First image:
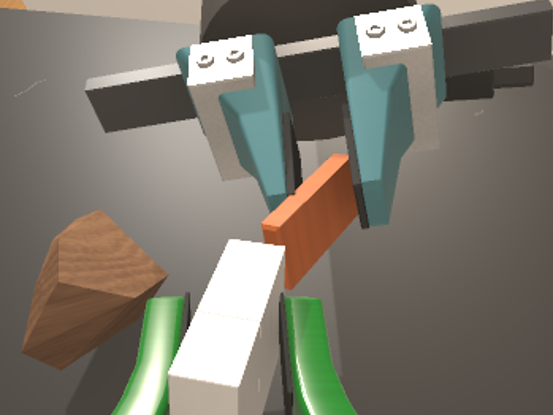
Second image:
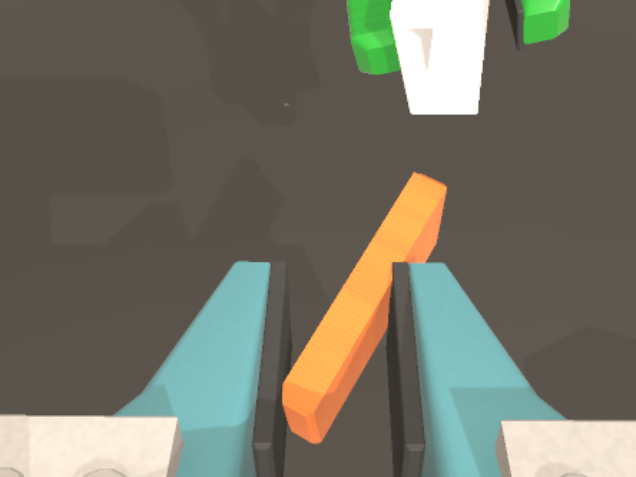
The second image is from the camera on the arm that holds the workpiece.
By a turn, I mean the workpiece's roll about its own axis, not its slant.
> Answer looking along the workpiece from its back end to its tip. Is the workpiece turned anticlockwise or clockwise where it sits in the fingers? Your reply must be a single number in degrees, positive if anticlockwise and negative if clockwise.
2.1
